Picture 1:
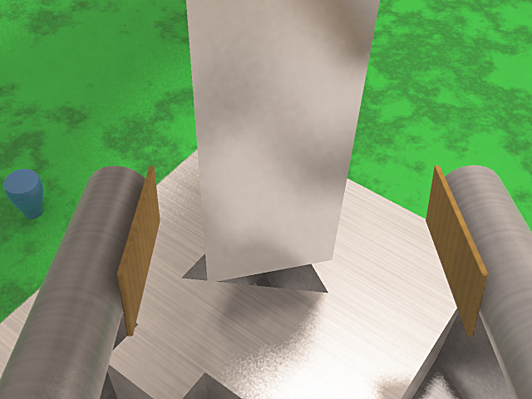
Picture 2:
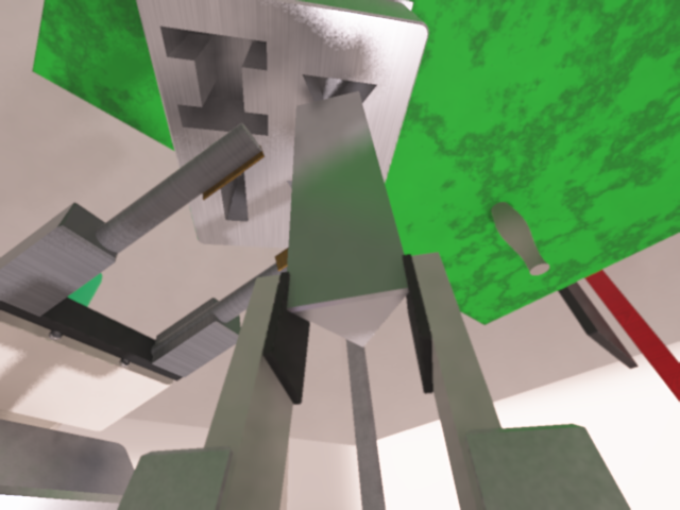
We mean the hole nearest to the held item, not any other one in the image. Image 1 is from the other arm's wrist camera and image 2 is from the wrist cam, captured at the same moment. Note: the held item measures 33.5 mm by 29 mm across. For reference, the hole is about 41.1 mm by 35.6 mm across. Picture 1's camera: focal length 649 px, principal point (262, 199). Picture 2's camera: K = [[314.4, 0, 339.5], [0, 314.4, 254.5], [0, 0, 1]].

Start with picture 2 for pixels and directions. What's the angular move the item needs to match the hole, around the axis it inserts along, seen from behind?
19.5 degrees clockwise
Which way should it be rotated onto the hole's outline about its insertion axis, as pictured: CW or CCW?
CW
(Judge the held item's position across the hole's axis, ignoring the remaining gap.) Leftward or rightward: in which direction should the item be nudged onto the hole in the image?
Rightward
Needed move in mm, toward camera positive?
2.4 mm
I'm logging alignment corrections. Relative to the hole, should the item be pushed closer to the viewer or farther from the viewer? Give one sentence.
It should be pushed closer to the viewer.
